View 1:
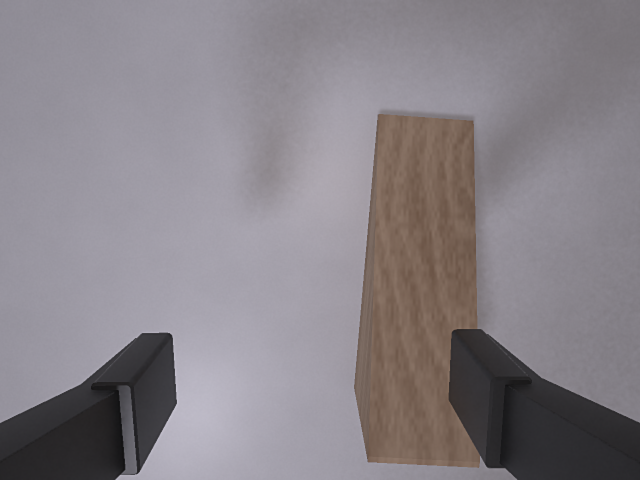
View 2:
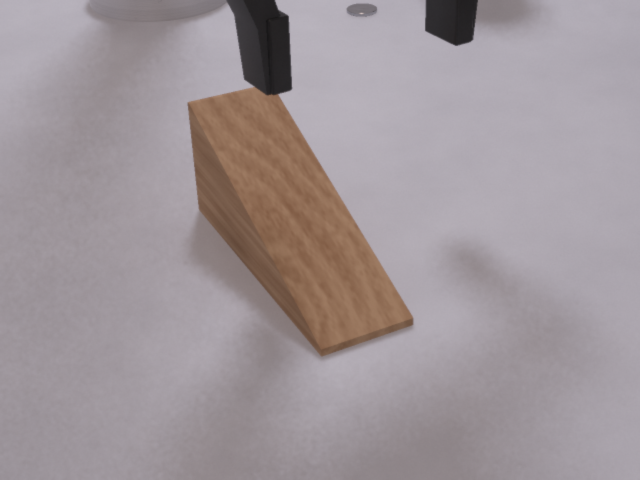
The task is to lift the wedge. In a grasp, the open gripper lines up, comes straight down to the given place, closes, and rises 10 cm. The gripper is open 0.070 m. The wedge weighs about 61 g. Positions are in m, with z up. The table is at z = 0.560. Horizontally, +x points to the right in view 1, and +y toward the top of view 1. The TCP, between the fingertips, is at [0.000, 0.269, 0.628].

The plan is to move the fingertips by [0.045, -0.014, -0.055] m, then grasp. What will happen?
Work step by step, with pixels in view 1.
Open fingertips: [340, 337] and [524, 335]
Their height above the table: 0.013 m
Way in: clear.
The fingers overlap it by 0.028 m from their tips.
Width at the pads: 0.035 m
Once gripped, the pads press on it head-on.
Weight: about 61 g
Center of mass: [414, 313], 0.010 m horizontally from the middle of where it's gripped
The pads can hold that.
Answer: It's held firmly, and lifts cleanly.
